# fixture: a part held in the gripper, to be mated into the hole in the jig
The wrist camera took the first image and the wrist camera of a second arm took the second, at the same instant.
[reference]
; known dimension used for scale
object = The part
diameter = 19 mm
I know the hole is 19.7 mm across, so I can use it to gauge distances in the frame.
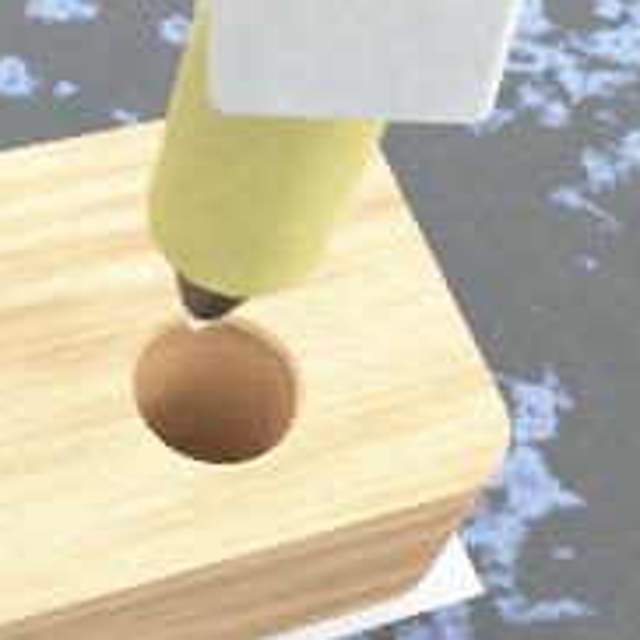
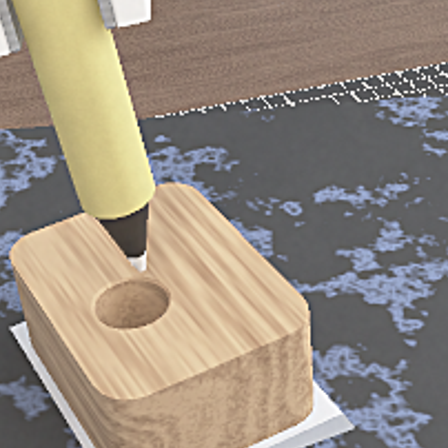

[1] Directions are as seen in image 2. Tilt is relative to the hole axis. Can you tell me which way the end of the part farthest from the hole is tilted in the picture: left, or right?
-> Left
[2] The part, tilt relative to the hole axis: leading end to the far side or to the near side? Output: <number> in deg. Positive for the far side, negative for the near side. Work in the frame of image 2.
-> +0.6
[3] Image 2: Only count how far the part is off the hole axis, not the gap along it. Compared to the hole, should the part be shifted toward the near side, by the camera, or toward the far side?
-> Toward the near side, 3.4 mm.
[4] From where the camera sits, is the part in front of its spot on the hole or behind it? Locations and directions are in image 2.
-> behind
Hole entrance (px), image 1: (217, 387)
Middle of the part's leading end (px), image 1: (196, 322)
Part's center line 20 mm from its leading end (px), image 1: (229, 237)
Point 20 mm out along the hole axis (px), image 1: (247, 293)
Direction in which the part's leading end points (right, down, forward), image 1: [-0.21, 0.30, 0.93]
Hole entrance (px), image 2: (131, 302)
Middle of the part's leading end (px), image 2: (141, 269)
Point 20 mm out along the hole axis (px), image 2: (120, 241)
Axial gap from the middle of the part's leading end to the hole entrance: 7.4 mm
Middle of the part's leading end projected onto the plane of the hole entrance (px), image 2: (144, 291)
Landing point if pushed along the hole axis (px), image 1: (186, 356)
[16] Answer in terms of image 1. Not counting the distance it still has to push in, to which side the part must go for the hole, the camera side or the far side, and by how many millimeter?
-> To the camera side, 2.8 mm.
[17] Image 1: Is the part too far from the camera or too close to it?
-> Too far from the camera, by 2.8 mm.
